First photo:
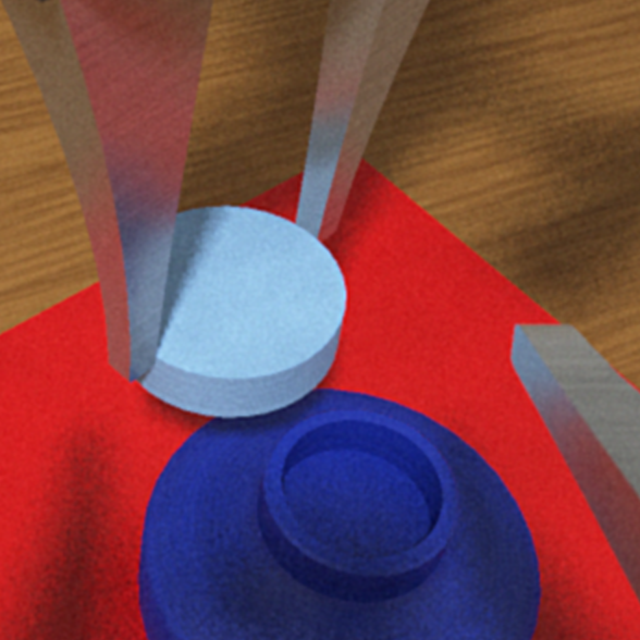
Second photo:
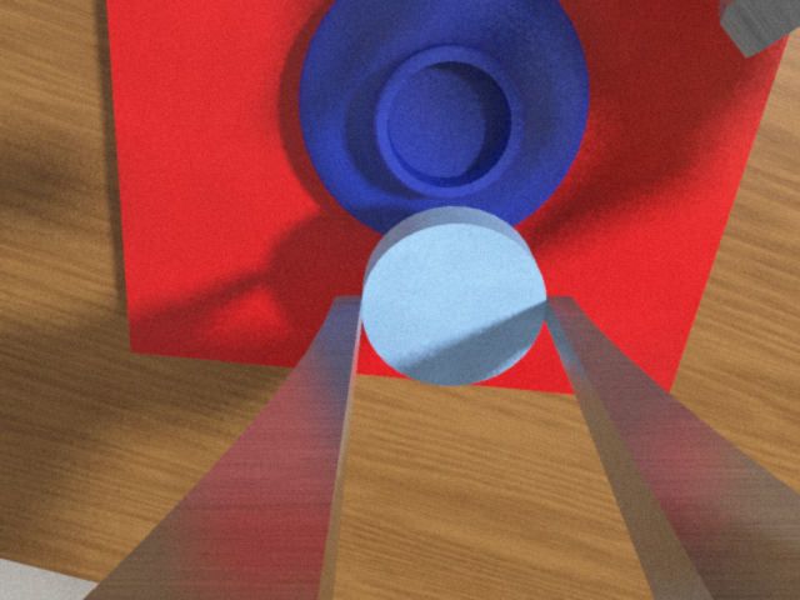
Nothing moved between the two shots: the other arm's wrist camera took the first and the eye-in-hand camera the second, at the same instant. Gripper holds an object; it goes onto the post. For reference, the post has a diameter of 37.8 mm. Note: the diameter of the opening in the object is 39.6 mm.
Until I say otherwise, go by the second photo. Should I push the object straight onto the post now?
No. Tilt the object's rear end 3 deg to the near side, pivoting on its leading end. Shift the object 8.8 mm right and 36.9 mm to the near side. Then push it straight on.
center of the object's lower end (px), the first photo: (224, 327)
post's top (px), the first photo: (361, 486)
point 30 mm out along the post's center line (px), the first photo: (392, 394)
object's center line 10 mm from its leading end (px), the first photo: (228, 293)
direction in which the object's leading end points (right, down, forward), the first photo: [-0.01, 0.65, 0.76]
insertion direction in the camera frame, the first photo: [-0.05, 0.63, 0.78]
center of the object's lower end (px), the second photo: (450, 288)
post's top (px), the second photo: (449, 127)
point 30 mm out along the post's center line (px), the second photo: (459, 153)
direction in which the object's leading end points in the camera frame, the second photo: [0.00, -0.47, 0.88]
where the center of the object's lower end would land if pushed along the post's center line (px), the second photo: (446, 268)
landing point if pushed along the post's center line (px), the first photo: (218, 369)
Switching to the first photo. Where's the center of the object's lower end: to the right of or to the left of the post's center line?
left
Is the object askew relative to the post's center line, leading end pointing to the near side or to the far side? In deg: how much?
near side, 1 deg
